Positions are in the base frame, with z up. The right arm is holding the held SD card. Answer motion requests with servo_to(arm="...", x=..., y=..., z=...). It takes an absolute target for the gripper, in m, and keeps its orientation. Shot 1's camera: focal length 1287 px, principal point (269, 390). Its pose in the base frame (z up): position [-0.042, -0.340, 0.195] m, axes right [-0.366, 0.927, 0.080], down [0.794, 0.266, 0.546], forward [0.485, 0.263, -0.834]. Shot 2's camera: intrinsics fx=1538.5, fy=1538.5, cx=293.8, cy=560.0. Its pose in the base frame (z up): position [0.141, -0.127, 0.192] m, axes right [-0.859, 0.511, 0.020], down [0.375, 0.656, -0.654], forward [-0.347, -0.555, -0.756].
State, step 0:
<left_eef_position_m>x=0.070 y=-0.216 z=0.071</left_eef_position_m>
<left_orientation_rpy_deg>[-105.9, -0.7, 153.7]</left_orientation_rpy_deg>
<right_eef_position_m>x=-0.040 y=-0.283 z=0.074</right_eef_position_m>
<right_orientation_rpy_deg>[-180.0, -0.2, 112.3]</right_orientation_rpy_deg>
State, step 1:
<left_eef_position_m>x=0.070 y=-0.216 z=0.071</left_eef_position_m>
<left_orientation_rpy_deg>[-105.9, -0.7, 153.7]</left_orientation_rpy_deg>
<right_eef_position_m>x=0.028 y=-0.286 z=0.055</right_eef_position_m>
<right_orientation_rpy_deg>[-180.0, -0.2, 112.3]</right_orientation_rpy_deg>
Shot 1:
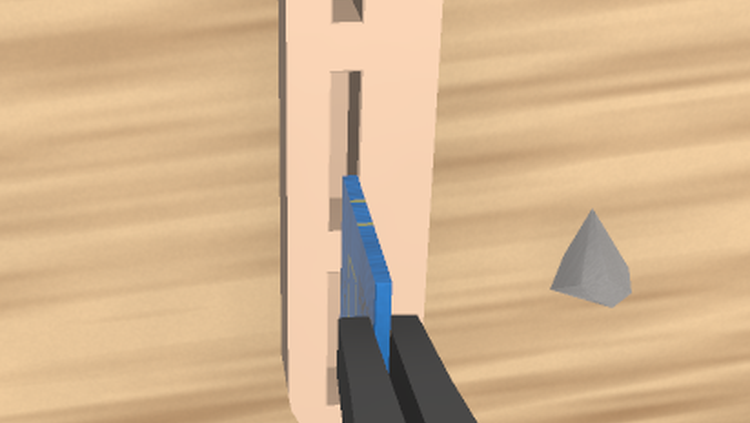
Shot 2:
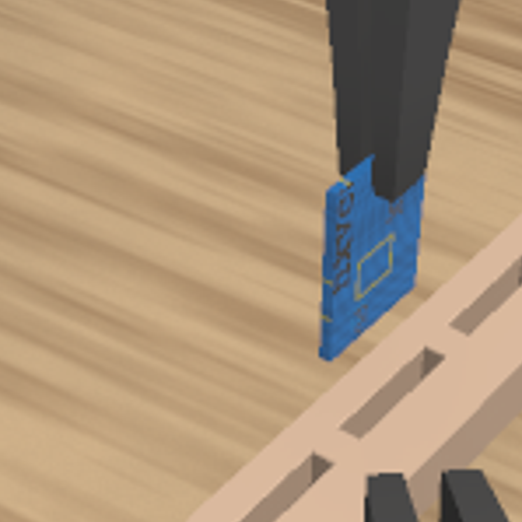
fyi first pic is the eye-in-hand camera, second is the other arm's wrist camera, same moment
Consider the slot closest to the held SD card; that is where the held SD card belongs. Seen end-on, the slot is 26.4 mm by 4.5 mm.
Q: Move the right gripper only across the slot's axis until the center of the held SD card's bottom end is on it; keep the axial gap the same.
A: servo_to(arm="right", x=0.021, y=-0.287, z=0.055)

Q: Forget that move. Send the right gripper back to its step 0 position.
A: servo_to(arm="right", x=-0.040, y=-0.283, z=0.074)
